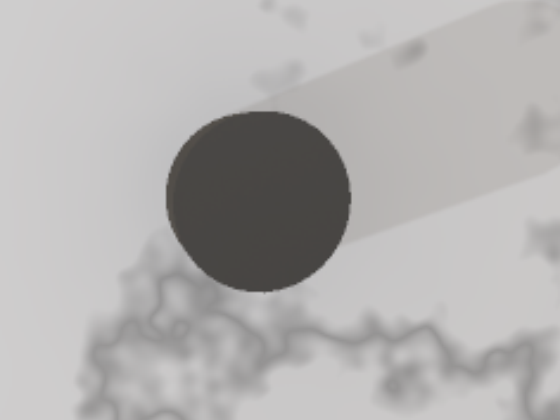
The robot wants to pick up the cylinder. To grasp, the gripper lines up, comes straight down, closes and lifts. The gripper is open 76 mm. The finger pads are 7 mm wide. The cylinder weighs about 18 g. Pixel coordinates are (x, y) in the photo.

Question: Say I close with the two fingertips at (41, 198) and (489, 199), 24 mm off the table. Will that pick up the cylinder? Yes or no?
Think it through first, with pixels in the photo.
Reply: Way in: clear.
The fingers overlap it by 6 mm from their tips.
Width at the pads: 28 mm
Once gripped, the pads press on it head-on.
Weight: about 18 g
Center of mass: (253, 199), 0 mm horizontally from the middle of where it's gripped
The pads can hold that.
Answer: Yes
